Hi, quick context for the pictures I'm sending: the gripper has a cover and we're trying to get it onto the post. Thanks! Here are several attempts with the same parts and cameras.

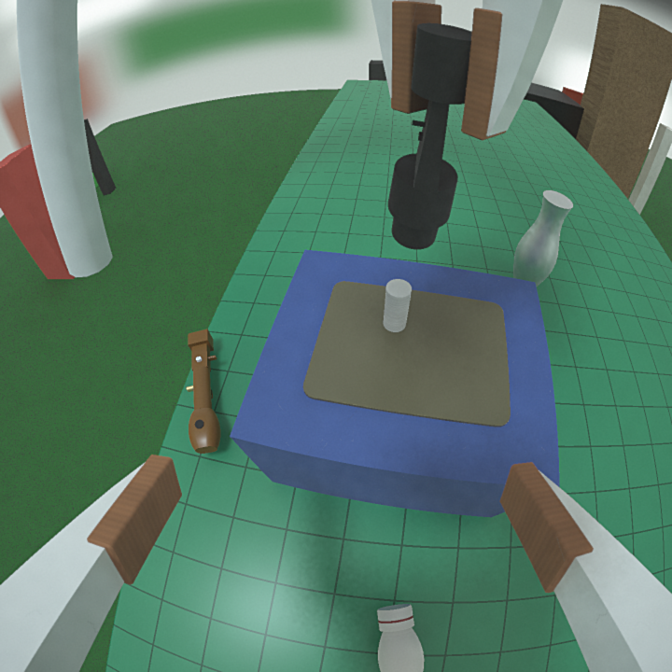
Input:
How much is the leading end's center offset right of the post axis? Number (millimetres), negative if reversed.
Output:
3.3

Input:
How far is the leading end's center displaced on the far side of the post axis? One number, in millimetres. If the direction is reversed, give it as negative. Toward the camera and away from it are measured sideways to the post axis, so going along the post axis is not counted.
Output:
4.4

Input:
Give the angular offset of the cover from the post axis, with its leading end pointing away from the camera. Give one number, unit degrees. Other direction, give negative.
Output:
10

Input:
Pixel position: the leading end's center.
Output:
(413, 233)

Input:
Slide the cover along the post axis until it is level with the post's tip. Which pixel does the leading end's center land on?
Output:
(407, 282)

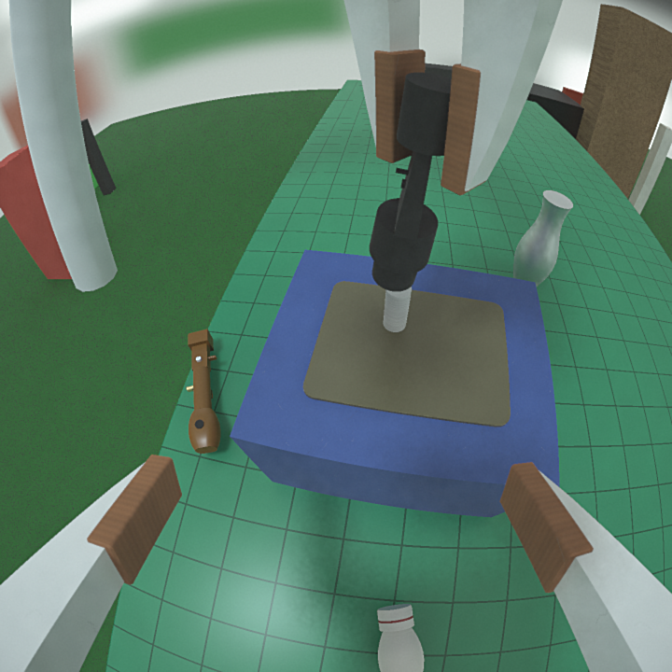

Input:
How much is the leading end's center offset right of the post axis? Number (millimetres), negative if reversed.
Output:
-2.8

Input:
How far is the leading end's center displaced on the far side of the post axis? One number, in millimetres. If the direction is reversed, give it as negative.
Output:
-5.0

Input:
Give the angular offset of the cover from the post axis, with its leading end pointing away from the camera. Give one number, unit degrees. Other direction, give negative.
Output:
5

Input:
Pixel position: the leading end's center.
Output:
(393, 274)

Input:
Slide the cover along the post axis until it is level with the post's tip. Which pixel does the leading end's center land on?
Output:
(391, 295)

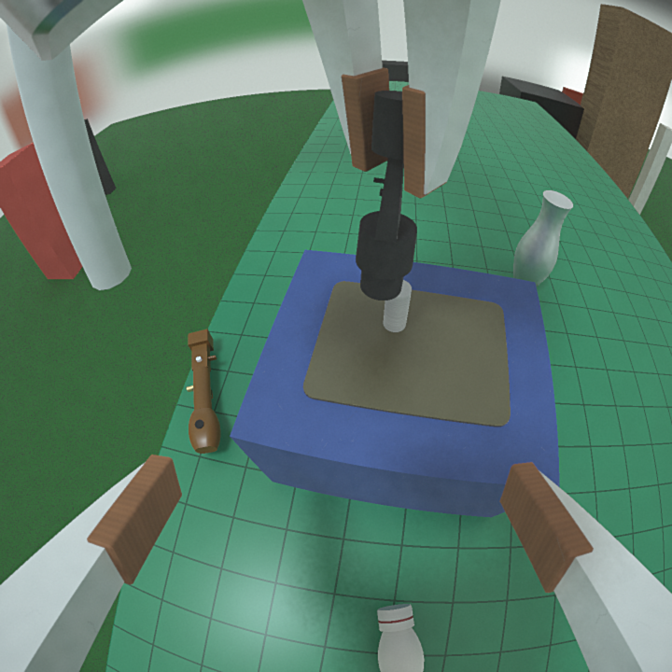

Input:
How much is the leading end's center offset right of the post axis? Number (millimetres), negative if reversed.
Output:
-7.7

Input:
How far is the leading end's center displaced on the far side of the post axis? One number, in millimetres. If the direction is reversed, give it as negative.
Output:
-3.8

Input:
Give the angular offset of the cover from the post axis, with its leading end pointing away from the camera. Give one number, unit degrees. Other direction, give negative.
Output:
-4

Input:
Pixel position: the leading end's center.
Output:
(380, 286)

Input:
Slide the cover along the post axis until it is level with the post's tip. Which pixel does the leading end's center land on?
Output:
(380, 292)

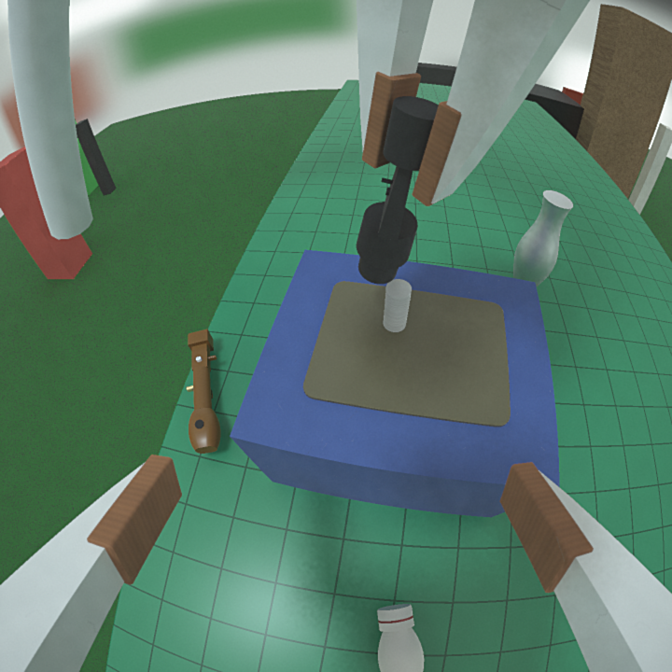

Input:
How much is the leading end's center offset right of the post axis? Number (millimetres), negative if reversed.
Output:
-10.1

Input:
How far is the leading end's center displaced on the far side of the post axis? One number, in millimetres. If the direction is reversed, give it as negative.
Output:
8.5

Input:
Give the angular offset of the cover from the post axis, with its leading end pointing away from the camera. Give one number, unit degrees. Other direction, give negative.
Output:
7

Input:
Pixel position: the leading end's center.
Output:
(377, 268)

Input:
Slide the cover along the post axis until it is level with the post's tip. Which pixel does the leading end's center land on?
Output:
(377, 272)

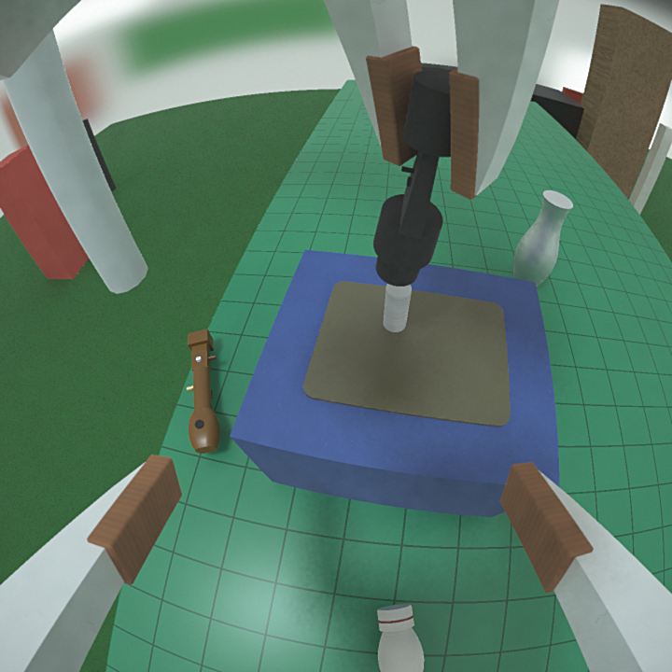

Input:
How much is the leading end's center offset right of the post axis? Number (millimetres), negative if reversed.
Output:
-1.6

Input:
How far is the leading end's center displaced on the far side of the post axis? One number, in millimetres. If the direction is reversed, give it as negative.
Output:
-2.9

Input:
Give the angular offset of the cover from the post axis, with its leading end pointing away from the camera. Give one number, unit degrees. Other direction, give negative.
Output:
8

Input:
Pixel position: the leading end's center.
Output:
(397, 269)

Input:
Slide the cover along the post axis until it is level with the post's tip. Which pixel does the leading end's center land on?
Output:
(394, 292)

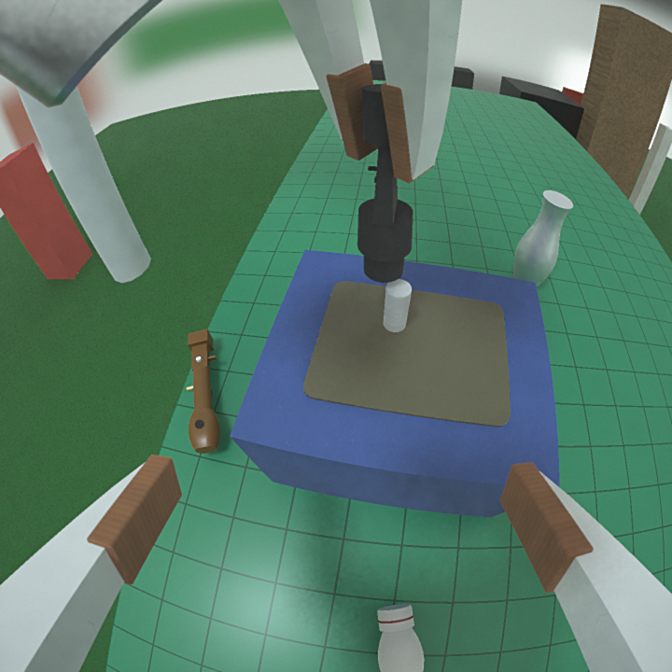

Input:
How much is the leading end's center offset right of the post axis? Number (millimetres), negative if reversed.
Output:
-7.4

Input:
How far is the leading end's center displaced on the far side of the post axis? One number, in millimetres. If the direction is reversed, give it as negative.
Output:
6.6

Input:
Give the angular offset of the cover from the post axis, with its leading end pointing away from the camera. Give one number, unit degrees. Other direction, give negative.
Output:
-3

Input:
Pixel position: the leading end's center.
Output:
(383, 270)

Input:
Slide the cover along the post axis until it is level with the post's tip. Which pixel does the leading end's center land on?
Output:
(383, 275)

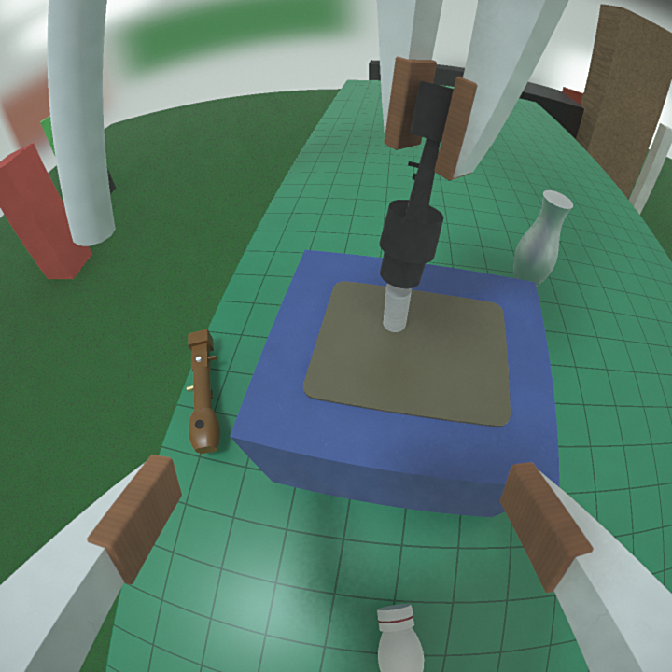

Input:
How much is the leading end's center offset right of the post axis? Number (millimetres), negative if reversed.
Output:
-0.1

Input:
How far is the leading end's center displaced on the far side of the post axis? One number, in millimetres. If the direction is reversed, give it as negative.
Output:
-0.2

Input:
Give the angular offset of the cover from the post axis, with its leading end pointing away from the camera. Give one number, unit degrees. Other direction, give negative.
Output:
-11

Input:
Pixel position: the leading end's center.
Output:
(400, 276)

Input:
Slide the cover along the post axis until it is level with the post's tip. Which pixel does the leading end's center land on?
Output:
(398, 288)
